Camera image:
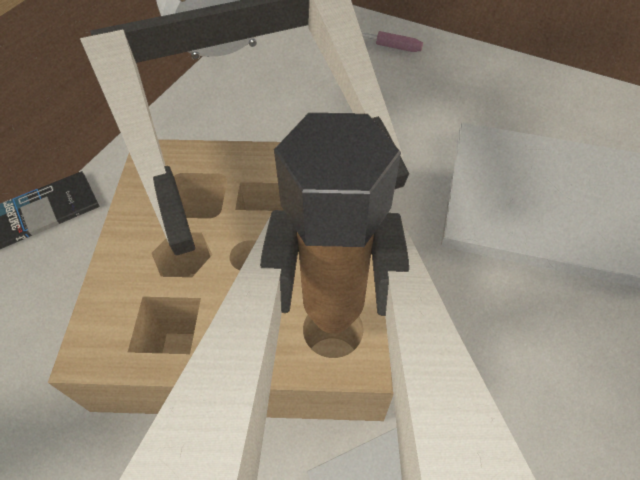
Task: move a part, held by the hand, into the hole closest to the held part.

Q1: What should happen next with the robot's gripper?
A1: It's lined up and straight, so slide it straight in.
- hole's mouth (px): (333, 329)
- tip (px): (333, 315)
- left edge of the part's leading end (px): (314, 315)
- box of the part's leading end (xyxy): [314, 298, 352, 333]
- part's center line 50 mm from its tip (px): (334, 250)
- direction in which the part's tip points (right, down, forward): [0.00, 0.56, 0.83]
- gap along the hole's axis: 14.1 mm
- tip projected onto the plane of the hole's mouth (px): (333, 329)
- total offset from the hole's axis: 0.1 mm
